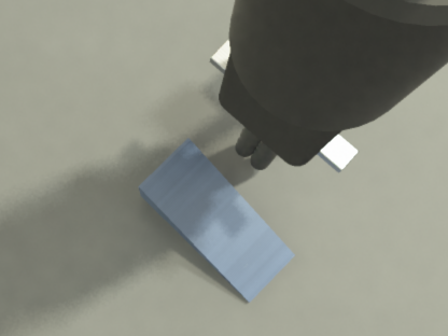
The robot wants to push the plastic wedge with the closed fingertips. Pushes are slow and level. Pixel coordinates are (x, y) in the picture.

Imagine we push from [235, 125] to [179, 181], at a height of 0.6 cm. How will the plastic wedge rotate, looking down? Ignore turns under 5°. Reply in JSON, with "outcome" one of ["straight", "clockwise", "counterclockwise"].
{"outcome": "counterclockwise"}
